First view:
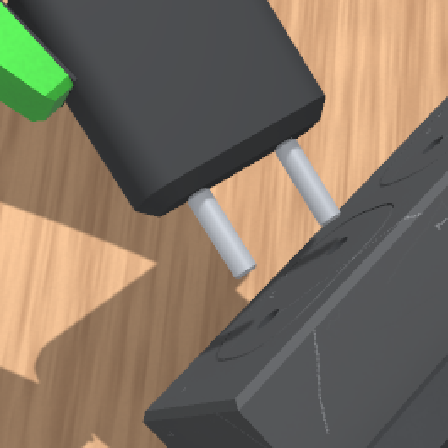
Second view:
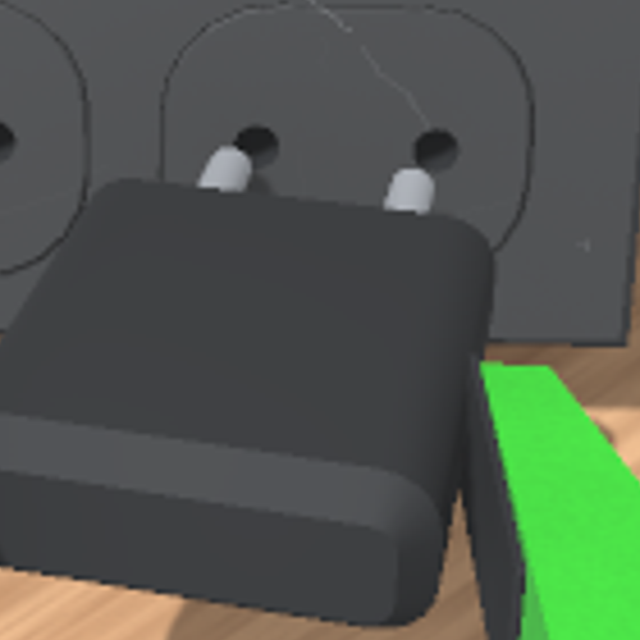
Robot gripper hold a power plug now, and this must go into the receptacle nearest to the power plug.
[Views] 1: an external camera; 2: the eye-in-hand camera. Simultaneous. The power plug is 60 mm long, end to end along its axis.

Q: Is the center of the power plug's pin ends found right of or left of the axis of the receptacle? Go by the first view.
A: Right
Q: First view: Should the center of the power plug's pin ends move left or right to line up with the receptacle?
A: Left
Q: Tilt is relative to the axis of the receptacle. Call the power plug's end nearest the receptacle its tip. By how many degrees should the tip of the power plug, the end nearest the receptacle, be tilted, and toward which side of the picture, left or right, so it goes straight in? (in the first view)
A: 9° to the right
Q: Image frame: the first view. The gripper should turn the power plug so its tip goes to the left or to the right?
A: So the tip goes to the right.
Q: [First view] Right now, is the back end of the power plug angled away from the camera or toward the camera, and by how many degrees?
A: Away from the camera, 11 degrees
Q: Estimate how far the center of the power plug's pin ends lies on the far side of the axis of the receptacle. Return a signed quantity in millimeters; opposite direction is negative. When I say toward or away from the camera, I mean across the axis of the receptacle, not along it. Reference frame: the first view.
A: 2
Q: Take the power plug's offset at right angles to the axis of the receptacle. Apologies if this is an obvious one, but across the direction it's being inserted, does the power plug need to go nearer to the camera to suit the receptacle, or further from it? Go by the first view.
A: nearer
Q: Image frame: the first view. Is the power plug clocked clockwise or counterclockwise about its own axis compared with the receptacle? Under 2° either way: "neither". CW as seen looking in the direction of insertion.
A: neither
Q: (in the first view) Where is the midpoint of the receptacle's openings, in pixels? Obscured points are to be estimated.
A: [303, 281]
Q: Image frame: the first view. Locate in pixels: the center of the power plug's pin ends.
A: [290, 247]
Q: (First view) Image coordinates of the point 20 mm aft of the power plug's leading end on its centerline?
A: [228, 147]
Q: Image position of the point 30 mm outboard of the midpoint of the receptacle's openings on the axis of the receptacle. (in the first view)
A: [186, 148]
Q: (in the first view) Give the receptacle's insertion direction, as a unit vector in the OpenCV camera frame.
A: [0.64, 0.70, 0.31]
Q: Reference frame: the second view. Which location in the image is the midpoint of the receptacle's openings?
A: [346, 149]
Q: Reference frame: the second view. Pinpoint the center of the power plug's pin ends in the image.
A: [321, 174]
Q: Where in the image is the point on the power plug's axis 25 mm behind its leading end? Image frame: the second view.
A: [271, 298]
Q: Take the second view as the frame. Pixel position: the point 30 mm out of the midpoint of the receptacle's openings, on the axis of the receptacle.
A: [366, 265]
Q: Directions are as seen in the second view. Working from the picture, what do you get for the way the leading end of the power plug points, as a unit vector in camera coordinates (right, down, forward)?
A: [0.23, -0.39, 0.89]
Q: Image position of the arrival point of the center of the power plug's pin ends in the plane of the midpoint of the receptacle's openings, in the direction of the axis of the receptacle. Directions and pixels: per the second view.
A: [319, 155]
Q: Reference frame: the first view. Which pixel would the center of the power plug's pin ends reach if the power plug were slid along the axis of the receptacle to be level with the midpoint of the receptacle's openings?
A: [311, 271]
